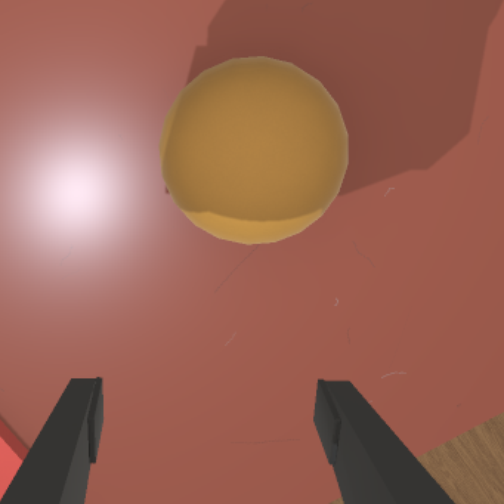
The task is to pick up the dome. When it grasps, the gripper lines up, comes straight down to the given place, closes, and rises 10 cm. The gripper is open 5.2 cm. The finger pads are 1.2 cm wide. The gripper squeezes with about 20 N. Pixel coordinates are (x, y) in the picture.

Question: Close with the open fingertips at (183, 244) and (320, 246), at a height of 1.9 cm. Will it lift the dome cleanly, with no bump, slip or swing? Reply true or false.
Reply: false
